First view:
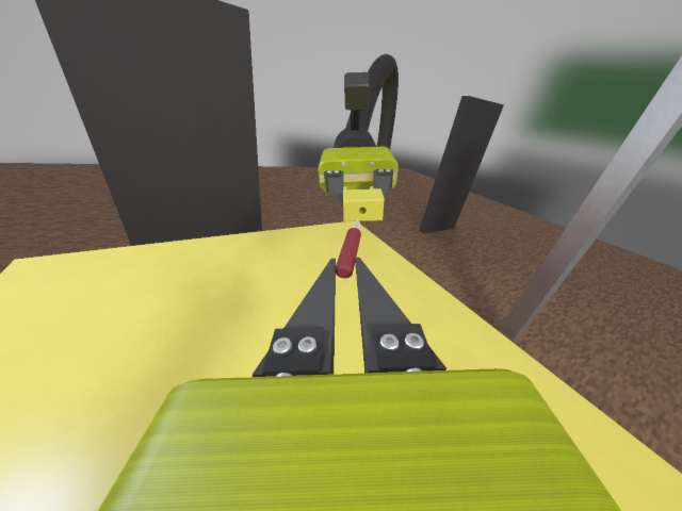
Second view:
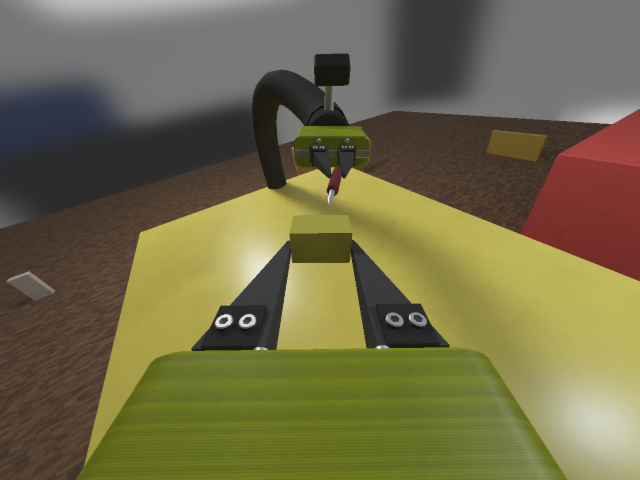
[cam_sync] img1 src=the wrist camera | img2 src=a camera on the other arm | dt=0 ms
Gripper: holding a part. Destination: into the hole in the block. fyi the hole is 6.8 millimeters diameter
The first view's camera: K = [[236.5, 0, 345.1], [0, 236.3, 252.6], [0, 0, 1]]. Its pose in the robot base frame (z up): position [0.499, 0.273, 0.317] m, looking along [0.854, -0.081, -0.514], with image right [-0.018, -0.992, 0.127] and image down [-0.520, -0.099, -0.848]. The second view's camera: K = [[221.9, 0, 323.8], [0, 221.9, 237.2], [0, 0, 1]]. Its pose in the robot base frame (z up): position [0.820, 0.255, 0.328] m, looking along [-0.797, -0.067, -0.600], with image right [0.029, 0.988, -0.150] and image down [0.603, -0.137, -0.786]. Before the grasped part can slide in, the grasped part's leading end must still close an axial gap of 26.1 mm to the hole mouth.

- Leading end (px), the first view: (358, 219)
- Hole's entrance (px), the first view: (362, 210)
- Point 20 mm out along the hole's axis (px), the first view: (364, 221)
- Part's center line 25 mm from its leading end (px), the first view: (354, 234)
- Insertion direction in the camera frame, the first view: [-0.01, -0.59, 0.81]
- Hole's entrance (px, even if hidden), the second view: (322, 227)
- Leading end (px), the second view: (328, 204)
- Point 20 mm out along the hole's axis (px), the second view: (322, 214)
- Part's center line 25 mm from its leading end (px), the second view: (332, 190)
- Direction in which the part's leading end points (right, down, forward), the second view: [-0.15, 0.60, -0.79]
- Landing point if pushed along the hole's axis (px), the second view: (329, 220)
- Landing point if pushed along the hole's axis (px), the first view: (356, 205)
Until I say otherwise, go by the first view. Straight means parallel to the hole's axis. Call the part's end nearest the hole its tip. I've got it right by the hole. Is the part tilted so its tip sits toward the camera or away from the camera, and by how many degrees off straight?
Tip away from the camera, 6°
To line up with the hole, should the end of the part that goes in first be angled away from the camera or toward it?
toward
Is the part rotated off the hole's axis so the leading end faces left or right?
Right
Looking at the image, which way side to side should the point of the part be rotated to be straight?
Left
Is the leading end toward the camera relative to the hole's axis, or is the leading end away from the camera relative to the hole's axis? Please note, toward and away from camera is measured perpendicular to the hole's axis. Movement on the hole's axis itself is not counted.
Toward
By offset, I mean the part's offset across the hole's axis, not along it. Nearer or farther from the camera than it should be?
nearer
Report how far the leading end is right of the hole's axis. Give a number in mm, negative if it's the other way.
-4.5
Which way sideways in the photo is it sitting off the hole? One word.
left
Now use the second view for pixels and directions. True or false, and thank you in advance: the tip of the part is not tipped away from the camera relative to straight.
False
